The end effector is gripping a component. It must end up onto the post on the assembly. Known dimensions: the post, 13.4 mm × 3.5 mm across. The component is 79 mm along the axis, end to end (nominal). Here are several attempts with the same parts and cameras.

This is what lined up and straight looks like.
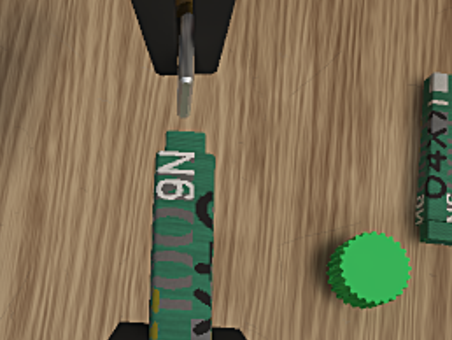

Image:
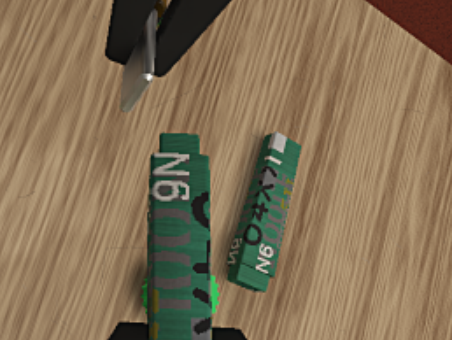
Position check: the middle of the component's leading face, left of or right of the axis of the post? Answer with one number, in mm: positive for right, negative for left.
10.6

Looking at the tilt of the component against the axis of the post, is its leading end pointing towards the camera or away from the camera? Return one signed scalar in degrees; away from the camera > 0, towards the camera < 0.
1

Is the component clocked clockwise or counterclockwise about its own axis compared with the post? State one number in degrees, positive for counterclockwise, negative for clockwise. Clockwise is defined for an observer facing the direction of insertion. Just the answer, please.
26

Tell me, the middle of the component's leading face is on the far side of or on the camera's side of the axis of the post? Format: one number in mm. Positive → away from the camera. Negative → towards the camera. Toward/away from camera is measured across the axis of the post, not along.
5.8

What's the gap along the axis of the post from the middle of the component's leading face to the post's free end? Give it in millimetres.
15.2 mm
